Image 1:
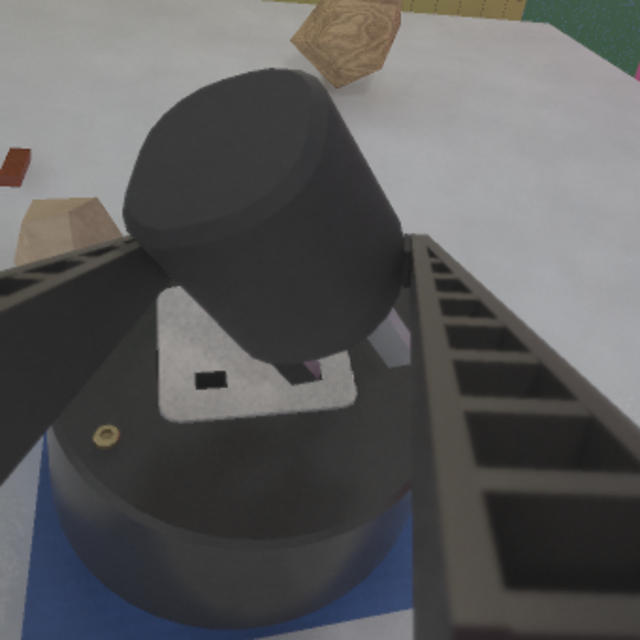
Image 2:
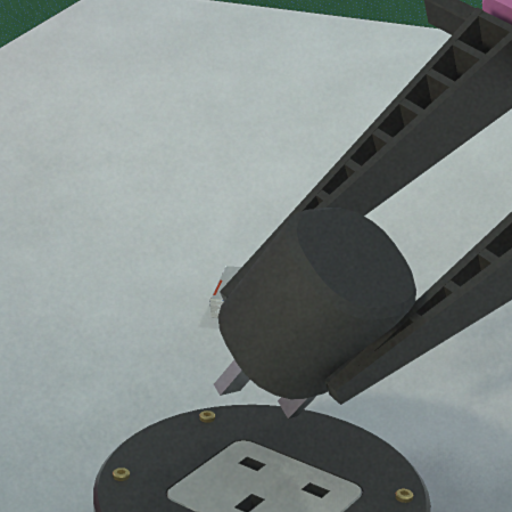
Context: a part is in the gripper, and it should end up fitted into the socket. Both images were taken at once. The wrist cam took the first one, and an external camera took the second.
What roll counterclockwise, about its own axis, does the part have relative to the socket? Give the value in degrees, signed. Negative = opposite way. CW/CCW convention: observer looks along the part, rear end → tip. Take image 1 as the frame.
-15

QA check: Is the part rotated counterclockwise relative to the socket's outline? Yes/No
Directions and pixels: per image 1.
No

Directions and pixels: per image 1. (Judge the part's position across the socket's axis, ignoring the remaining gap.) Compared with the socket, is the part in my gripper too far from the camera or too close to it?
It's too close to the camera.

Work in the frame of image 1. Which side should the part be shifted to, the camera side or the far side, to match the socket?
The far side, 7.8 mm.

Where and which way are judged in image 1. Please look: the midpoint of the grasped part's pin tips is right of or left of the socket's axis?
right

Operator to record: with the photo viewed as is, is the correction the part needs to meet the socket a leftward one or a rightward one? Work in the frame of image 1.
Leftward

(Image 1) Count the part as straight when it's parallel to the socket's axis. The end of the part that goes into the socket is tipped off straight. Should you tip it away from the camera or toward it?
toward

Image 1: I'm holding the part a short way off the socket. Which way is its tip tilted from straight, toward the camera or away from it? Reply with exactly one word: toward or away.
away
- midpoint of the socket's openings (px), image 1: (255, 343)
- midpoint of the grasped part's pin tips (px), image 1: (357, 327)
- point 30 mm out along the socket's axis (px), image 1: (272, 255)
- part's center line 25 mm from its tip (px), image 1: (309, 263)
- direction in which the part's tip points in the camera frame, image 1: [0.32, 0.65, 0.69]
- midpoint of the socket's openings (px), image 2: (264, 491)
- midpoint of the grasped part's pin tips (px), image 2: (245, 384)
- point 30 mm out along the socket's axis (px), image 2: (268, 399)
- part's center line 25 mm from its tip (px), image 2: (288, 334)
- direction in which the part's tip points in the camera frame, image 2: [-0.45, 0.61, 0.65]
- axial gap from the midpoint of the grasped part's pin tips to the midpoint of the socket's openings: 22.0 mm
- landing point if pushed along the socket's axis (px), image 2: (242, 448)
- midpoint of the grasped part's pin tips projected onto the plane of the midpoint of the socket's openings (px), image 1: (338, 388)

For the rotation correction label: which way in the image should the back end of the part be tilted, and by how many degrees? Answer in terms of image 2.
Left, 28°
